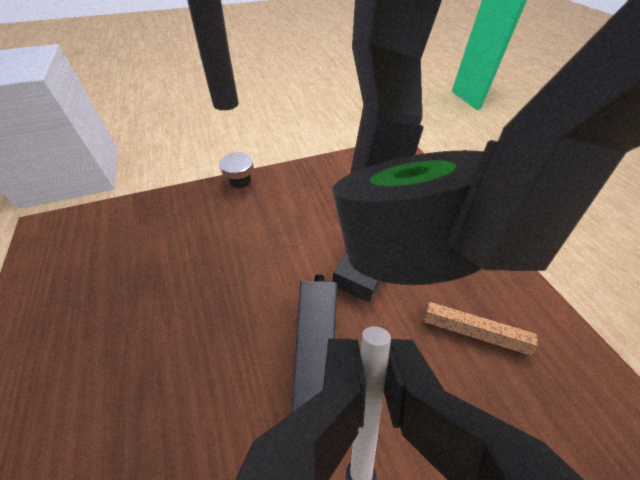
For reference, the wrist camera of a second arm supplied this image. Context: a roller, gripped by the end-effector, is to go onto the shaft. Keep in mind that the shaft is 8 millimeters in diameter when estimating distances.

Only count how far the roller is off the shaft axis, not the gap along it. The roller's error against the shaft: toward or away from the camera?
Away
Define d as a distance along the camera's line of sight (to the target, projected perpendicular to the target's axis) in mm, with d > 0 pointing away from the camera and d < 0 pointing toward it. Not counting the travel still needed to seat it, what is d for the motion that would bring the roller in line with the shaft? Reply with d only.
-4.5
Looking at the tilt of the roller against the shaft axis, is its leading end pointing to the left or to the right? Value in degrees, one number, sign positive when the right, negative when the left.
+13.6
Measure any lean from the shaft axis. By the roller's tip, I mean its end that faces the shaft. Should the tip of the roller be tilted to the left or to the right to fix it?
The tip should be tilted to the left.
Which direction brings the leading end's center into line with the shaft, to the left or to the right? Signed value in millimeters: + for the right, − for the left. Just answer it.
-8.0
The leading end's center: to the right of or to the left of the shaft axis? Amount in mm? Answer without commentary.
8.0 mm right
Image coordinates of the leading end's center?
(419, 245)
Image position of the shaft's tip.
(376, 335)
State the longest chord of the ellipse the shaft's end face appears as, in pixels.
29
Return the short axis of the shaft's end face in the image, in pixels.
19
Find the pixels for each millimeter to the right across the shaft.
3.6
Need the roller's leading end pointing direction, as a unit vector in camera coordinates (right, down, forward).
[0.23, 0.89, 0.39]
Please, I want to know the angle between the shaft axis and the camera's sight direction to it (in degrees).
50.3
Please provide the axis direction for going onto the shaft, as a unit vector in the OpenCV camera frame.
[-0.02, 0.92, 0.40]
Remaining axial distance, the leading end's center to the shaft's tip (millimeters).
27.3 mm
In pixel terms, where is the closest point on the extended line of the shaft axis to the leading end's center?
(386, 248)
